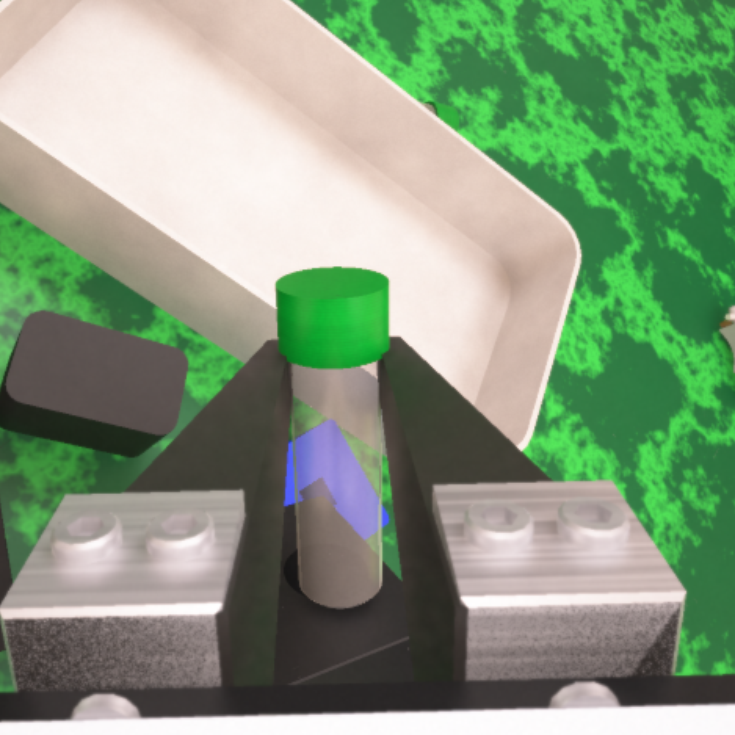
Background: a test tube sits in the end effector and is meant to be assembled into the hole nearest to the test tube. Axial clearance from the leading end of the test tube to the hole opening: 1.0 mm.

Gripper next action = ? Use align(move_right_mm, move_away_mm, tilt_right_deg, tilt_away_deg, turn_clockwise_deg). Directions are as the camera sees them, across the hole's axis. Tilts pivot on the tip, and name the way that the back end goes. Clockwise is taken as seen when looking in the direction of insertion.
align(-3.2, 4.5, 5, -2, 0)
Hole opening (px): [326, 571]
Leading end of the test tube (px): [340, 583]
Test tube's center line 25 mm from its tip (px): [337, 477]
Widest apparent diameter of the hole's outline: 85 px
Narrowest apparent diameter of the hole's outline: 57 px
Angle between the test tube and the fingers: 90.0 degrees
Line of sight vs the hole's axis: 50.5 degrees
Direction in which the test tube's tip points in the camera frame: [0.03, 0.95, 0.31]
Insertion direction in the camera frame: [-0.06, 0.93, 0.36]
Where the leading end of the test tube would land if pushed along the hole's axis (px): [340, 586]
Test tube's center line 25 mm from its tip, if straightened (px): [349, 480]
